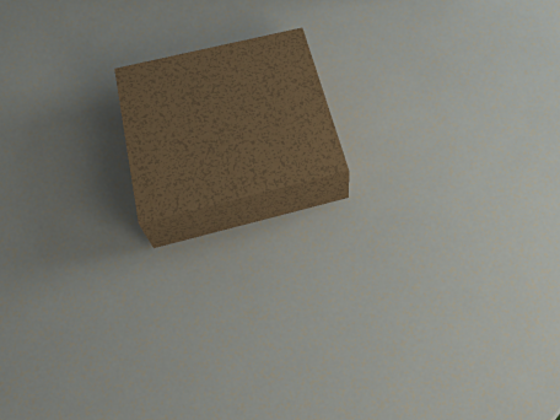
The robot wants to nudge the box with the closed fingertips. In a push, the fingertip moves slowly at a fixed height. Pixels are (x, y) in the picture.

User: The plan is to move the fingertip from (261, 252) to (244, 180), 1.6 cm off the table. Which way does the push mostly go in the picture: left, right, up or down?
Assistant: up

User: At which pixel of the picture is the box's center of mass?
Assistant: (231, 132)

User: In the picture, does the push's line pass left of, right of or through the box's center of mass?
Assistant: Through it

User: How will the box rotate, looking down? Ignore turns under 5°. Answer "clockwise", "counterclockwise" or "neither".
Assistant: neither
